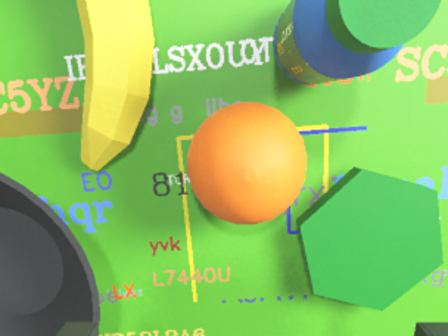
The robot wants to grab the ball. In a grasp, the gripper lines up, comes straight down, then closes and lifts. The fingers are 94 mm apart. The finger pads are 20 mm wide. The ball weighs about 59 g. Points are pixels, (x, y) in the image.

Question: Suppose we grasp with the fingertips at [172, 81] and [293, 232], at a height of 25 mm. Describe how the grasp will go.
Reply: It's held firmly, and lifts cleanly.
